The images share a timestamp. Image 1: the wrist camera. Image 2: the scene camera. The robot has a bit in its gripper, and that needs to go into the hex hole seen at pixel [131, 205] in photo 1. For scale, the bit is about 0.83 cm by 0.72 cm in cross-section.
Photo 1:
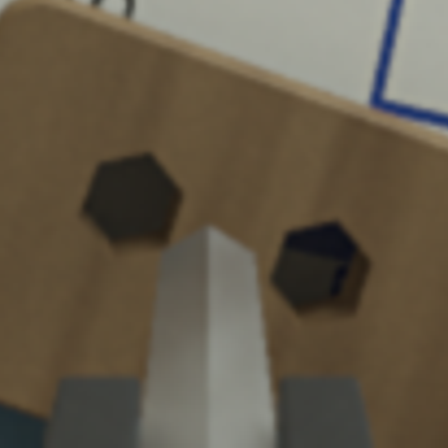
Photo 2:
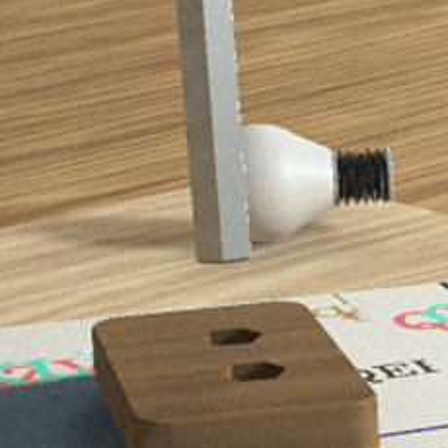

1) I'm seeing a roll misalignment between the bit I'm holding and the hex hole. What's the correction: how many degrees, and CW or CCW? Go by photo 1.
19° CW
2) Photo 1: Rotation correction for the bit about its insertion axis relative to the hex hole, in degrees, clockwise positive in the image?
+19
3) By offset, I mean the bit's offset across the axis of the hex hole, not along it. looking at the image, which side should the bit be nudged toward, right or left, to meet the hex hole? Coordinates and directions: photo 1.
left
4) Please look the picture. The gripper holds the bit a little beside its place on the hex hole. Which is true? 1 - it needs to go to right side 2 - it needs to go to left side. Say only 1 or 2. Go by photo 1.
2
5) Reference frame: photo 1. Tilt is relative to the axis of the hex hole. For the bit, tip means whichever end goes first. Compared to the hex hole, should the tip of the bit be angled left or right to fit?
Left.
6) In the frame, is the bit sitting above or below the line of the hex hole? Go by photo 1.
Below
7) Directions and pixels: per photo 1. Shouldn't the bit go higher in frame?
Yes
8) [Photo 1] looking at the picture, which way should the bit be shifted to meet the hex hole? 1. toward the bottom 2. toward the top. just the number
2
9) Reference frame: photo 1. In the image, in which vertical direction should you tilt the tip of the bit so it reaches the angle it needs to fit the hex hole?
Up
